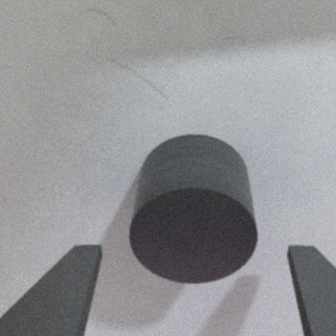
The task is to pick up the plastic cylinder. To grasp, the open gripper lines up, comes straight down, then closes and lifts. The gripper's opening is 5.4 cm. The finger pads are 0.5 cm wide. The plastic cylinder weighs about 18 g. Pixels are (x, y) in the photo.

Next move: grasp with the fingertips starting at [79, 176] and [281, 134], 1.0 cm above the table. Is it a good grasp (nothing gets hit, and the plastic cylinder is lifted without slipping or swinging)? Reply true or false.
false
